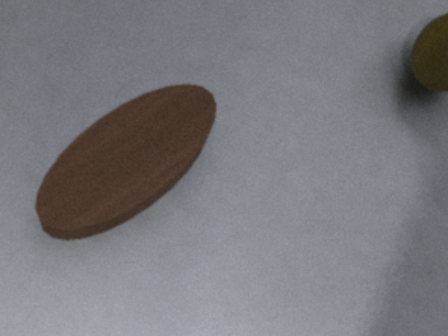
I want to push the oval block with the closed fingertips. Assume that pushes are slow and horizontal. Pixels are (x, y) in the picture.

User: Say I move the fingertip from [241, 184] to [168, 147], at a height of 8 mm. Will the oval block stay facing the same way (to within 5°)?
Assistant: No.
